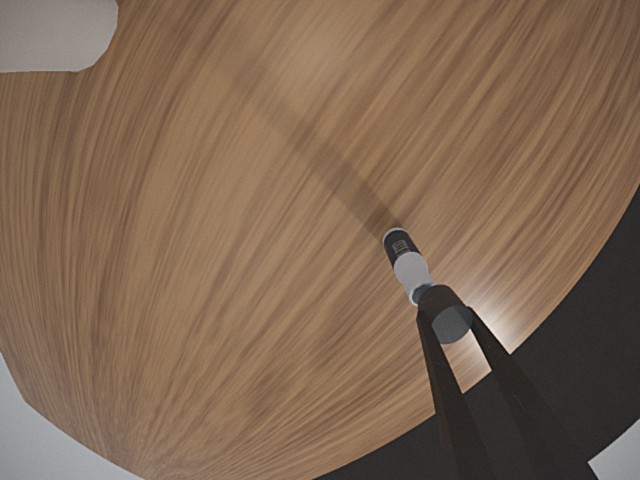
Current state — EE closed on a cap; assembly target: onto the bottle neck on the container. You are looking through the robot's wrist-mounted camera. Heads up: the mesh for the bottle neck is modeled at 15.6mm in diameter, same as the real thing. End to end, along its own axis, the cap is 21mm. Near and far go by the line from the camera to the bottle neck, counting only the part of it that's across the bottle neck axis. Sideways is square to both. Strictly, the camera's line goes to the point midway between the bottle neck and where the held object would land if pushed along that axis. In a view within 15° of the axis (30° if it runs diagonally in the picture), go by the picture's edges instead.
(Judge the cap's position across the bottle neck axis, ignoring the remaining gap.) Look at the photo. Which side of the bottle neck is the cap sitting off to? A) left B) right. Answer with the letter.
B
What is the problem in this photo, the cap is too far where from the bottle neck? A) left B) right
B
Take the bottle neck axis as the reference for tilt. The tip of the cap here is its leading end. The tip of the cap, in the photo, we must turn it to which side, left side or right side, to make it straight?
right
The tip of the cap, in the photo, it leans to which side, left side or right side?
left
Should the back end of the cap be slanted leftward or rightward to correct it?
It should be slanted leftward.
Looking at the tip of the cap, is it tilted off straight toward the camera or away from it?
Away
